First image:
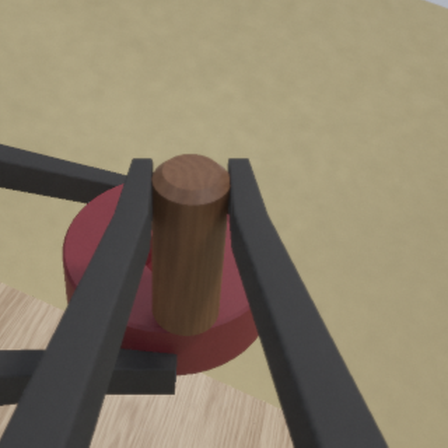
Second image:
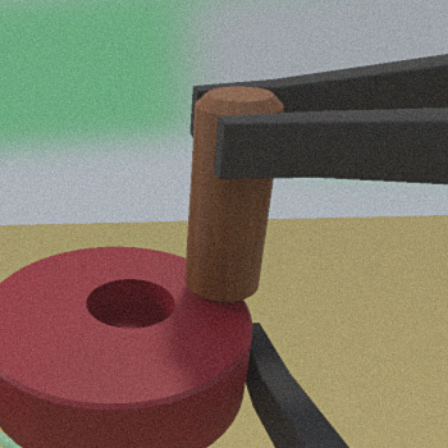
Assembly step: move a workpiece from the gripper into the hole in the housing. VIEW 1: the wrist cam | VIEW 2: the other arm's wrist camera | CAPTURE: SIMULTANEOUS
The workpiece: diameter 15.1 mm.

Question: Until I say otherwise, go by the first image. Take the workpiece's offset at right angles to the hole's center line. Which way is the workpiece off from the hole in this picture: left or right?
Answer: right

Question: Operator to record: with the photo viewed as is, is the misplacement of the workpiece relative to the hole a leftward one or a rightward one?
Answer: Rightward

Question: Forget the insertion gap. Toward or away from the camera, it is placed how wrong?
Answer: Too much toward the camera

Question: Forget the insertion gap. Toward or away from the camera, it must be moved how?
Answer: Away from the camera
